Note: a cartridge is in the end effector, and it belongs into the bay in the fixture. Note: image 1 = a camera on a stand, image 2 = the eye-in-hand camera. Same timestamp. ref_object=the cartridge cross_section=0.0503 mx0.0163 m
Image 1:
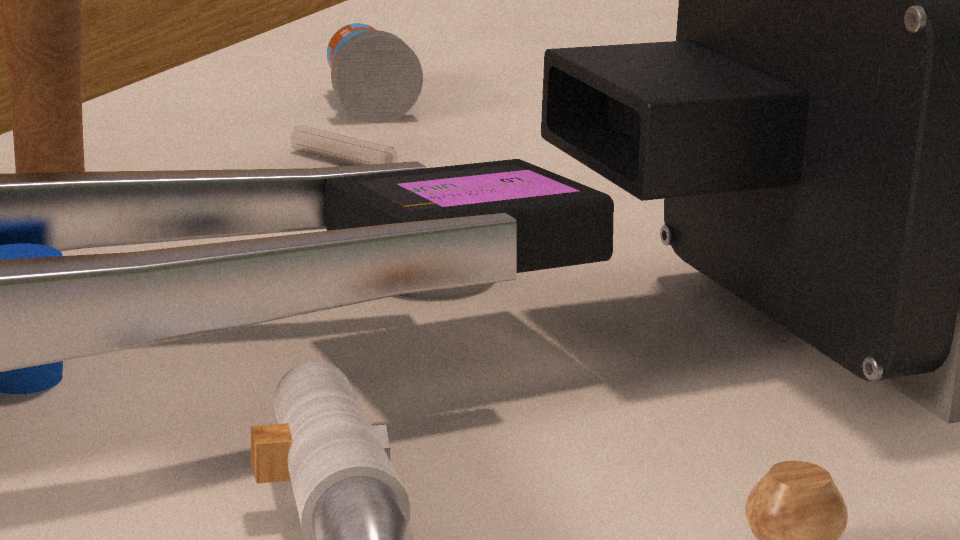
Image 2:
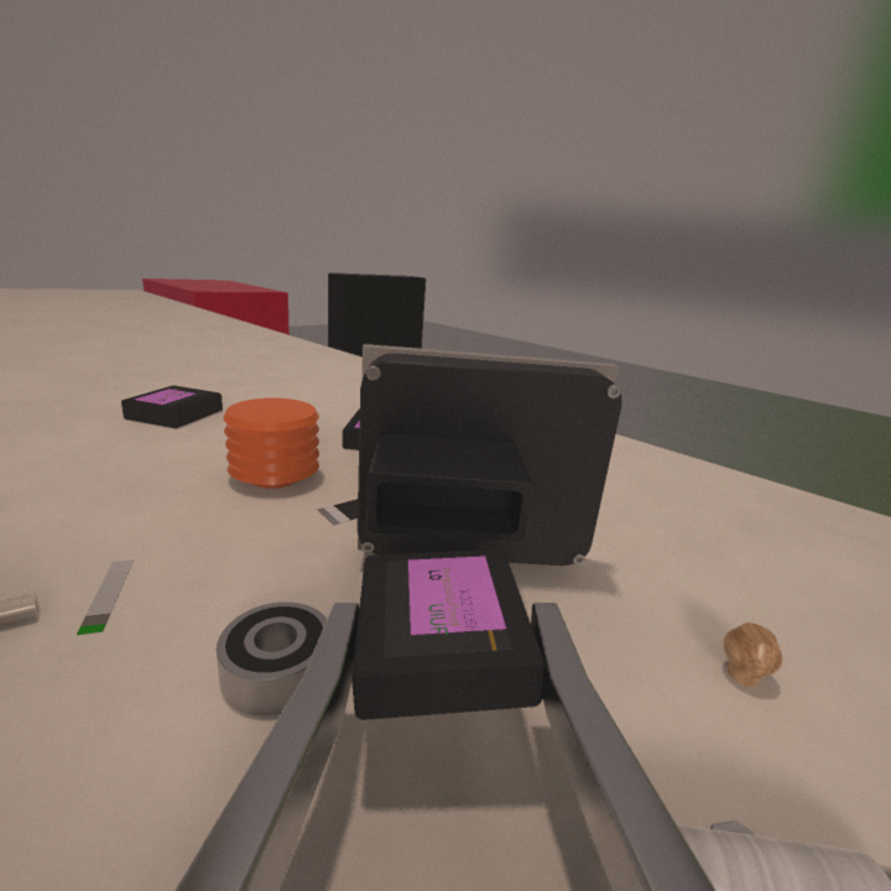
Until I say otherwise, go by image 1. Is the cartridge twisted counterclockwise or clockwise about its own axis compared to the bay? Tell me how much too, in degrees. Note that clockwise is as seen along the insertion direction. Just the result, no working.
5° counterclockwise
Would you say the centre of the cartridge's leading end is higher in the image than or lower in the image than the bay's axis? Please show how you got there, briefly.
Leading end at (563, 207), bay at (590, 121)
Gap along the axis ≈ 4.7 mm
Pushed straight in, it lands at (580, 205)
Its miss has a component of 82.8 px down in the image
Scale that way ≈ 4.02 px/mm
Offset = 82.8 / 4.02 = 20.6 mm
Final answer: lower
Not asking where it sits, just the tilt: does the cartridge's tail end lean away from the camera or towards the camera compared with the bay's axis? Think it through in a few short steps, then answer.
If it were straight, the cartridge would be seen about 65° from end-on
It's seen about 61° from end-on
Its tail end leans 65 - 61 = 4° towards the camera, so its leading end points away from the camera
Final answer: towards
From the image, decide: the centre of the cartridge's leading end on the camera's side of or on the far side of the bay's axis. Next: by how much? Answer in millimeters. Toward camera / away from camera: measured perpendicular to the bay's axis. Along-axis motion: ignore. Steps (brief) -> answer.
Image 1: leading end at (563, 207), bay at (590, 121)
Image 2: leading end at (435, 570), bay at (449, 508)
Let g be the gap along the axis, d the offset away from image 1's camera, and s the offset downward in image 1
s ≈ 20.6 mm
In image 1 it looks 8.4 mm out along the axis: 0.9 g + 0.44 d - 0.01 s = 8.4
In image 2 it looks -6.2 mm across the axis (right is positive): -0.98 d + 0.18 s = -6.2
Solving: g = 4.6 mm, d = 10.1 mm
Final answer: 10.1 mm to the far side
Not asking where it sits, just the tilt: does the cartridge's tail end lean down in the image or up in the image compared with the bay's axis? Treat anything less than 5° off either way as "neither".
neither
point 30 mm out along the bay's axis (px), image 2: (452, 556)
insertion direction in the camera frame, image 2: [-0.02, -0.36, 0.93]
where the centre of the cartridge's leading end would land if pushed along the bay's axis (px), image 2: (435, 562)
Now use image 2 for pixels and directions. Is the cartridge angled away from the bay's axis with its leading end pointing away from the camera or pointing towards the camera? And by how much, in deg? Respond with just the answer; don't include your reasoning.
0°
